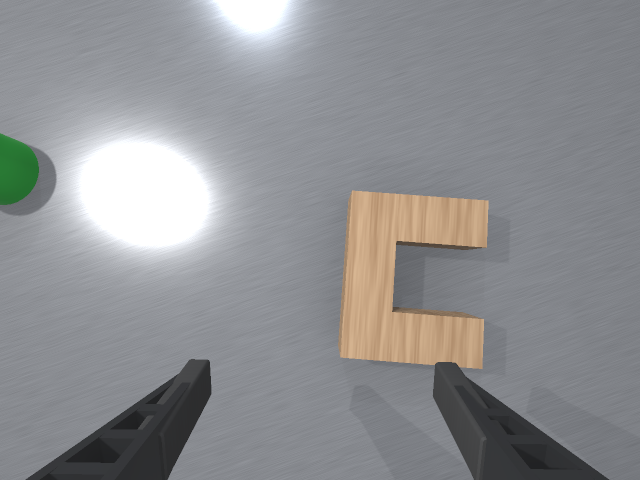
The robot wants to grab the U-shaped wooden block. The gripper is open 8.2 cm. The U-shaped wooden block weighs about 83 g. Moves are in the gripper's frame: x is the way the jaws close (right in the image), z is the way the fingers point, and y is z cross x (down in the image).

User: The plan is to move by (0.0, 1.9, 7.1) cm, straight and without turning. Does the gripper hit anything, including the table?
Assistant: Yes
